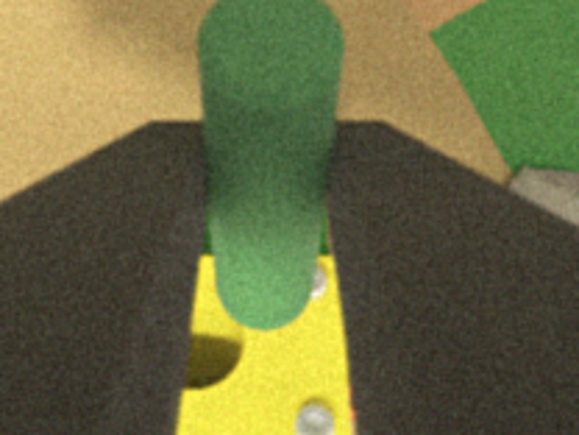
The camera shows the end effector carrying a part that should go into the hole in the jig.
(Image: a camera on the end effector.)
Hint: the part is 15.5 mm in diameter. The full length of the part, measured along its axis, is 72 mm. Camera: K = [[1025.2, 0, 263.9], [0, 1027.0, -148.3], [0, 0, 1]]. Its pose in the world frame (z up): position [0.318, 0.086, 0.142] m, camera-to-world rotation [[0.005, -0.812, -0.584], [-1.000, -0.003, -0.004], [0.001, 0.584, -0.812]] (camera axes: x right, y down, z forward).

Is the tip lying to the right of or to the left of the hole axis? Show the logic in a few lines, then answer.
Tip at (264, 281), hole at (196, 342)
Gap along the axis ≈ 16.8 mm
Pushed straight in, it lands at (264, 339)
Its miss has a component of 67.9 px to the right
Scale that way ≈ 6.04 px/mm
Offset = 67.9 / 6.04 = 11.2 mm
Answer: Right
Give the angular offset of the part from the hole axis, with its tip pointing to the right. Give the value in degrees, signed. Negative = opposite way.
0
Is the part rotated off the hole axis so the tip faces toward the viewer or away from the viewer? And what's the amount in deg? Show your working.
Tip at (264, 281)
50 mm back along its center line: (268, 134)
If it were straight, that would be at (264, 59)
The difference has a component of 69.0 px toward the viewer
At about 6.29 px/mm, that's 69.0 / 6.29 = 11.0 mm
Its rear end leans asin(11.0 / 50) = 13° that way, so its tip points away from the viewer
Answer: 13 deg away
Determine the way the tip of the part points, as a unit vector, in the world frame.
[-0.98, 0.00, -0.22]
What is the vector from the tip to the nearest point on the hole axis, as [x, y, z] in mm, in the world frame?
[-0.1, 11.2, 0.5]
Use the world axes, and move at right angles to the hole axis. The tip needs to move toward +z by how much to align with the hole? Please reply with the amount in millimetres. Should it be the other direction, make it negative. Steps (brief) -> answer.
Move to the right ≈ -11.2 mm, along [0.00, -1.00, -0.06]
Move away from the viewer ≈ 0.2 mm, along [0.00, 0.06, -1.00]
z: -11.2 × -0.06 + 0.2 × -1.0 = 0.5 mm
Answer: +0.5
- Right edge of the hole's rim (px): (244, 339)
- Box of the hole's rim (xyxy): [148, 297, 244, 390]
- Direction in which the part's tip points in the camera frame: [-0.01, 0.66, 0.75]
